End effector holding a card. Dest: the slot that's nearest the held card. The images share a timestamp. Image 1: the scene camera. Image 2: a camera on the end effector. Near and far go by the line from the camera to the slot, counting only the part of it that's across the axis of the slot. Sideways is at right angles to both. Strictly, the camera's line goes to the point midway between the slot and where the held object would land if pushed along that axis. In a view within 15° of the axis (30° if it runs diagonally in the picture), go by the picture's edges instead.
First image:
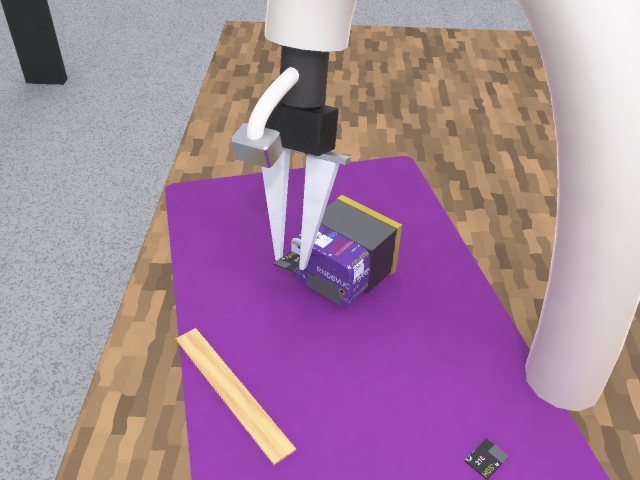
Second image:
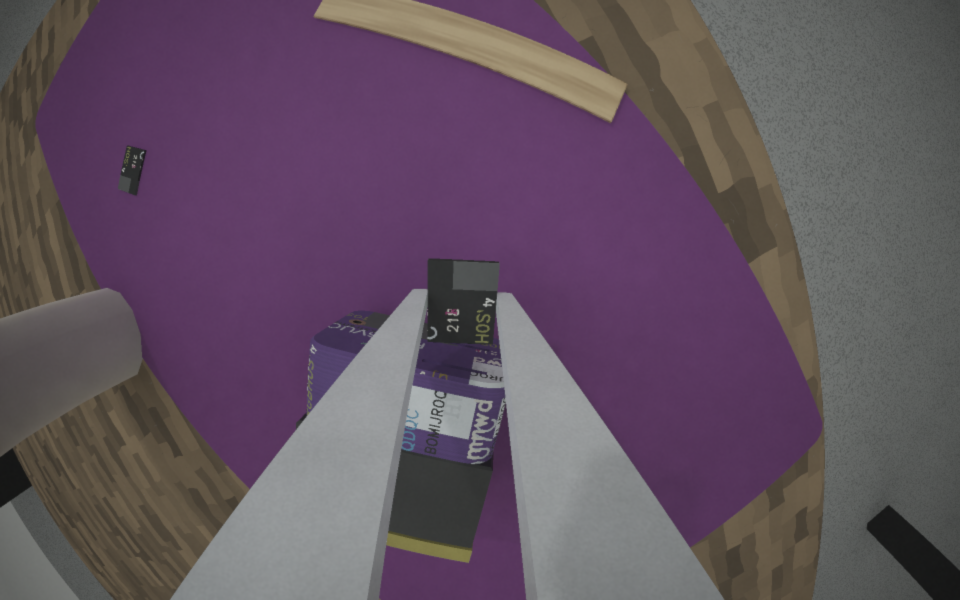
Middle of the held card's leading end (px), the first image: [299, 256]
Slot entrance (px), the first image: [306, 251]
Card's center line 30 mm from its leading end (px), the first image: [284, 266]
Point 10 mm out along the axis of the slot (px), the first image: [300, 256]
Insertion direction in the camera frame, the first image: [0.63, -0.50, 0.59]
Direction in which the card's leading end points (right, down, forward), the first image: [0.51, -0.33, 0.79]
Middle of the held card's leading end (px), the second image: [460, 342]
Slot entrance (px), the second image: [454, 367]
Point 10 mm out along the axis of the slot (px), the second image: [459, 342]
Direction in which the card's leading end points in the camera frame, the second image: [-0.06, 0.90, 0.44]
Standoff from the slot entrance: 10 mm
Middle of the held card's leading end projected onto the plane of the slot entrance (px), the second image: [455, 366]
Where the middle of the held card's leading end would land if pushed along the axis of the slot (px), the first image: [306, 251]

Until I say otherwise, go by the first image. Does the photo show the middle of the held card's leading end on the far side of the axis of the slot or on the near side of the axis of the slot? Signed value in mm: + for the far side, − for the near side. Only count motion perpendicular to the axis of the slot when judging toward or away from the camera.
0

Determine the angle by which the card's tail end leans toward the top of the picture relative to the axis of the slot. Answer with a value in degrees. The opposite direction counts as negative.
+3

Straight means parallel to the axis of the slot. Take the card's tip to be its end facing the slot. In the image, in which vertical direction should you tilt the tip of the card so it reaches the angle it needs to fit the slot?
Up

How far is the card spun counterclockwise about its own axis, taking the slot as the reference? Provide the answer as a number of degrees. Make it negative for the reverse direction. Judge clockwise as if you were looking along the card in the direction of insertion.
+6

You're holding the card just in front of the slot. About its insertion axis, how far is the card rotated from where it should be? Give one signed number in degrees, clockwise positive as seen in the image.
-6°

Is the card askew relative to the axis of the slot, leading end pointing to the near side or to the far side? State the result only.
Far side

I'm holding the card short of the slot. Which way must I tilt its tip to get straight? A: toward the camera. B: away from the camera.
A

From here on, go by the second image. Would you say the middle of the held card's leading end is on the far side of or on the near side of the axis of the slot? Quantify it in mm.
0 mm
